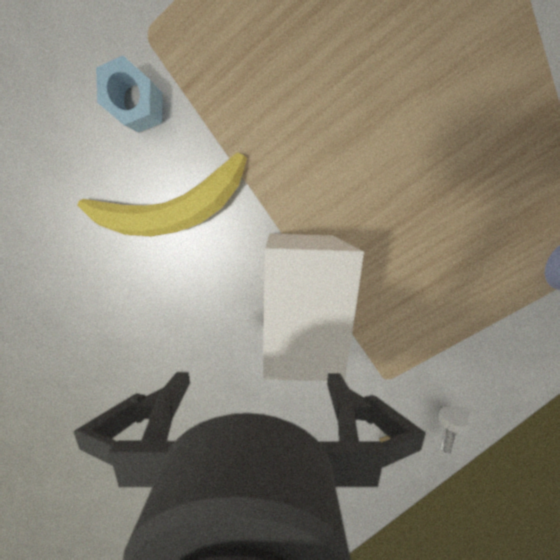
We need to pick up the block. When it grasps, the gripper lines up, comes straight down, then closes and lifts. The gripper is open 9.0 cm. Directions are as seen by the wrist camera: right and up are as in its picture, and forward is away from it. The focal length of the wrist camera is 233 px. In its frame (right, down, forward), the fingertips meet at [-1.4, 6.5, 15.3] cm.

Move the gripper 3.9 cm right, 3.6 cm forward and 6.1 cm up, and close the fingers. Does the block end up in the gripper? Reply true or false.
true

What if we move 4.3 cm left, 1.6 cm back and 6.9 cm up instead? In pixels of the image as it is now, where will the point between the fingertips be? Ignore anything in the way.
[183, 271]

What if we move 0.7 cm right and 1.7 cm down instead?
[270, 404]

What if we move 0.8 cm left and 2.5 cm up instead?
[246, 341]

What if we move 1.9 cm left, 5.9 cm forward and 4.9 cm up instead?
[244, 296]
